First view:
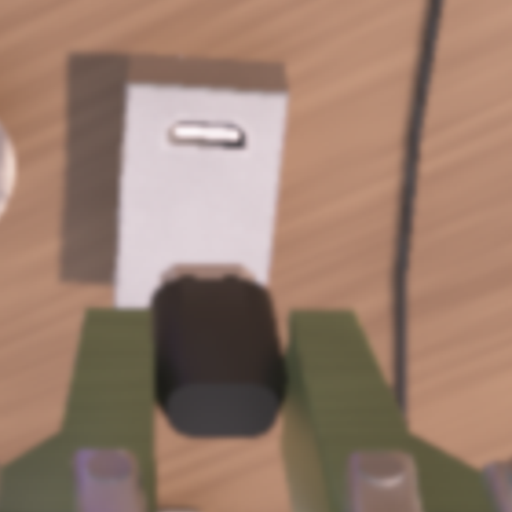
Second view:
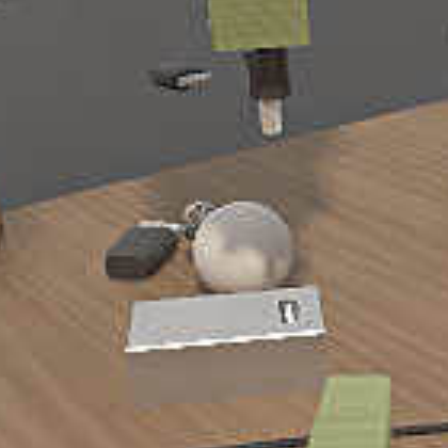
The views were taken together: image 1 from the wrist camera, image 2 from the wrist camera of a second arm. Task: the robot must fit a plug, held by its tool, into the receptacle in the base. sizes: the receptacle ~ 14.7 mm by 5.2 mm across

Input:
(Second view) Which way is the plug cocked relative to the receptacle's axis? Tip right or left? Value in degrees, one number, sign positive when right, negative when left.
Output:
0
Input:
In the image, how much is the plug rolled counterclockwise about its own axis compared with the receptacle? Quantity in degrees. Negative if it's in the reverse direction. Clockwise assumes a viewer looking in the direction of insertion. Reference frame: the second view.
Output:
3
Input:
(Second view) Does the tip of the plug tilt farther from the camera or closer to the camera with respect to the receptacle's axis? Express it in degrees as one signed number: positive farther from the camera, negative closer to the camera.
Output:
3
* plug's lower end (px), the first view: [207, 276]
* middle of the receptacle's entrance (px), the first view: [206, 134]
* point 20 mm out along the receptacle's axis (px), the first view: [207, 181]
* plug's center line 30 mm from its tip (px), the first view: [220, 393]
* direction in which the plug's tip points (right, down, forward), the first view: [0.01, -0.40, 0.92]
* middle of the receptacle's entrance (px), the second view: [289, 310]
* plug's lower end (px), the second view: [270, 125]
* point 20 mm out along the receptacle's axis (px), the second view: [283, 240]
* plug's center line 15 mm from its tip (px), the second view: [266, 67]
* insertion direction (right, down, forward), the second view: [0.04, 0.93, 0.36]
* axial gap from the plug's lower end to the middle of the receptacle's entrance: 0.051 m
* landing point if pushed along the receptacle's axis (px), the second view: [286, 310]
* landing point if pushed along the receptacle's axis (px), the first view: [205, 138]
